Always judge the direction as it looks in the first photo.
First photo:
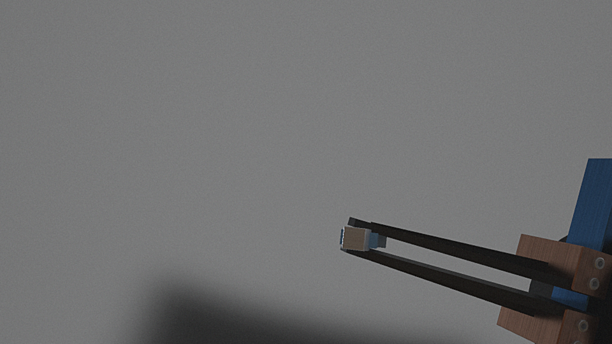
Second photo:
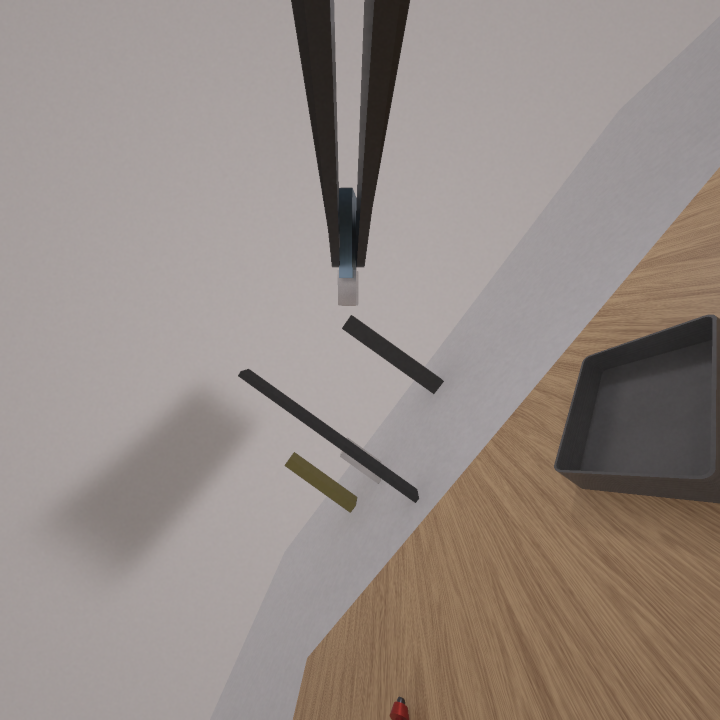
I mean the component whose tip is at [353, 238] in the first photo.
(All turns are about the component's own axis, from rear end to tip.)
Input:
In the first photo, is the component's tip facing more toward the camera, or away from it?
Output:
toward
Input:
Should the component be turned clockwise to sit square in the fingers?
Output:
yes
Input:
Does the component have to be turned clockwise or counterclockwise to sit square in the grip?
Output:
clockwise
